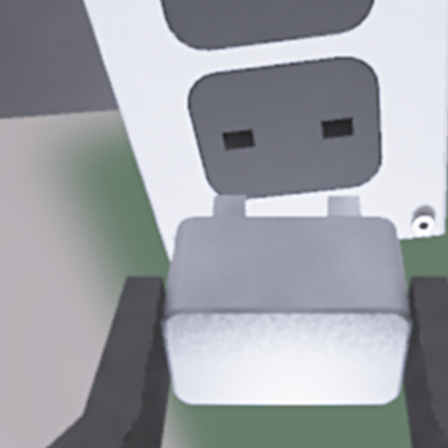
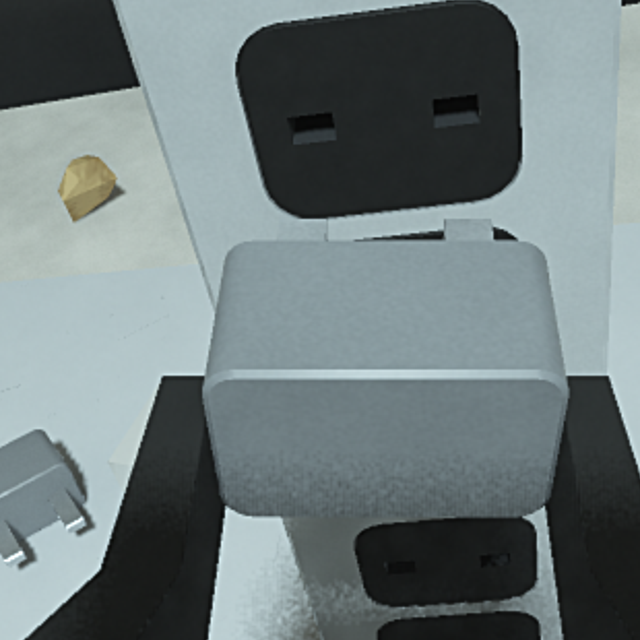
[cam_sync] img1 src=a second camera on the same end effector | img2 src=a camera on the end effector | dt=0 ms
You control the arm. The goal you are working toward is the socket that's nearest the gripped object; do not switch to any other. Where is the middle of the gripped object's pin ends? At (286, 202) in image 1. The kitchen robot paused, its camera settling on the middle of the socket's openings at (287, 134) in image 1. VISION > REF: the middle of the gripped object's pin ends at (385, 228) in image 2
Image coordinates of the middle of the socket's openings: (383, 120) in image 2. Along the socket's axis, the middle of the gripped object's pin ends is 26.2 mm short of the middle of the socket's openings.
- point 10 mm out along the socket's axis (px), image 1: (287, 160)
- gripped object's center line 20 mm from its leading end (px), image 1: (286, 270)
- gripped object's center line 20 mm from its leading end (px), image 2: (385, 324)
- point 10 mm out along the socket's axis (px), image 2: (383, 155)
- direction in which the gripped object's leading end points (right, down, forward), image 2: [0.00, -0.75, 0.66]
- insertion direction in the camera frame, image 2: [0.00, -0.75, 0.66]
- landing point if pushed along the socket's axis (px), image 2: (385, 127)
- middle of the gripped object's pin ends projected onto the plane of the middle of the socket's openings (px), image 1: (286, 129)
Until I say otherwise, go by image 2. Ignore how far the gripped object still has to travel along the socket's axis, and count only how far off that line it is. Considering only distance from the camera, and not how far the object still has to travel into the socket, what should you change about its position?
Move it closer to the camera
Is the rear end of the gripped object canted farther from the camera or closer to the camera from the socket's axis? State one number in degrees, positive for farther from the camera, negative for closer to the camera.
0
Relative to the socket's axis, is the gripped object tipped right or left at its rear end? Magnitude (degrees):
0 degrees
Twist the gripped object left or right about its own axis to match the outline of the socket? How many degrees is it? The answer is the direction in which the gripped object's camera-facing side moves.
8 degrees left
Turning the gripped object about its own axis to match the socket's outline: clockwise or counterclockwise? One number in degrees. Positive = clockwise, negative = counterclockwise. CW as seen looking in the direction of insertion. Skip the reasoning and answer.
-8
